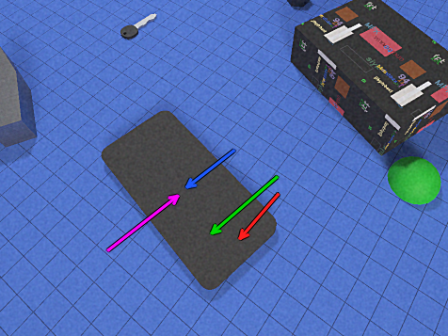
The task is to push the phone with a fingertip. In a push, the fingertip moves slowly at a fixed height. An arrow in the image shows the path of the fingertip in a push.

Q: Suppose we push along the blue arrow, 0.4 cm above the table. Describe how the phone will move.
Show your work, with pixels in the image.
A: The push goes from [233, 150] to [187, 187].
In the image, it goes mostly left.
The center of mass is at [184, 188].
The push's line passes through the center of mass.
Pushing left, through the center of mass, slides it with almost no turn.
Answer: It slides along with almost no turn.
